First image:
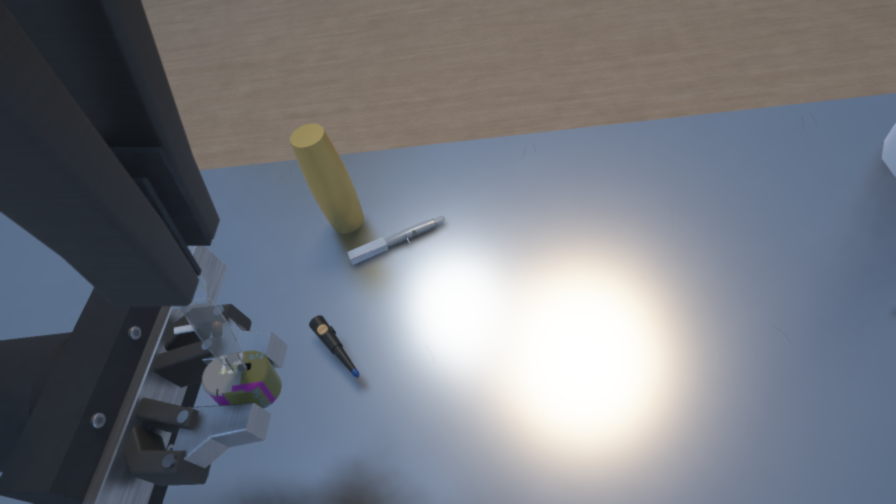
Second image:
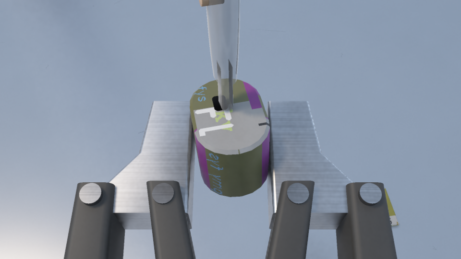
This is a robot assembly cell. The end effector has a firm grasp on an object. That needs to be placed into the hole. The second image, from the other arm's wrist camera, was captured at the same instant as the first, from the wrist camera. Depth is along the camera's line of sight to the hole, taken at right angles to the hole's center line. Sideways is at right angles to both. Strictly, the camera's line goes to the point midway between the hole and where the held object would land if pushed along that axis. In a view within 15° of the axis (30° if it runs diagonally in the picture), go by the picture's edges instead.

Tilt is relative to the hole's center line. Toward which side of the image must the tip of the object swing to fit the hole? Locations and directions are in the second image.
Right

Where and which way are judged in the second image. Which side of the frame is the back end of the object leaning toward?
Right

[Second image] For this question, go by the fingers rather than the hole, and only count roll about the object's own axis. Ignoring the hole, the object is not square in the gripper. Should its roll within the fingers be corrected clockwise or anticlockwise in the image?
Clockwise

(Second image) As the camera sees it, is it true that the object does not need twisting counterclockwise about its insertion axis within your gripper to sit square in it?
Yes

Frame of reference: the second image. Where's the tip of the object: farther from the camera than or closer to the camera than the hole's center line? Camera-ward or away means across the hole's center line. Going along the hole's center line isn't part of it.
Closer

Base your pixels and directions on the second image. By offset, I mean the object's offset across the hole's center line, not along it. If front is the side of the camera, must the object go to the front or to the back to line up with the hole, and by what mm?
To the back, 1 mm.

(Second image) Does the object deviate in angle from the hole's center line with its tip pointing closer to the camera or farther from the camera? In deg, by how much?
Closer, 4.3°

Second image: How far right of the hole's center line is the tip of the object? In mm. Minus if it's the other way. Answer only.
+1
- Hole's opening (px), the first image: (244, 367)
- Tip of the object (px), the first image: (240, 370)
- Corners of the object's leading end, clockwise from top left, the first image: (234, 368), (246, 365), (246, 372), (234, 374)
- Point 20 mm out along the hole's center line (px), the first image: (223, 339)
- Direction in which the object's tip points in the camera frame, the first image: [-0.03, 0.59, 0.81]
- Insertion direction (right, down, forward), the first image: [0.05, 0.62, 0.78]
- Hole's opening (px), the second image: (219, 102)
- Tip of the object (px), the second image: (225, 104)
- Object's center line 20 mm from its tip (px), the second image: (223, 25)
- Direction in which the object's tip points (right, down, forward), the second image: [0.02, 0.73, 0.68]
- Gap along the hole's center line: 0 mm
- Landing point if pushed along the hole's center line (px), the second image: (225, 105)
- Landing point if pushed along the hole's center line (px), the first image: (240, 370)
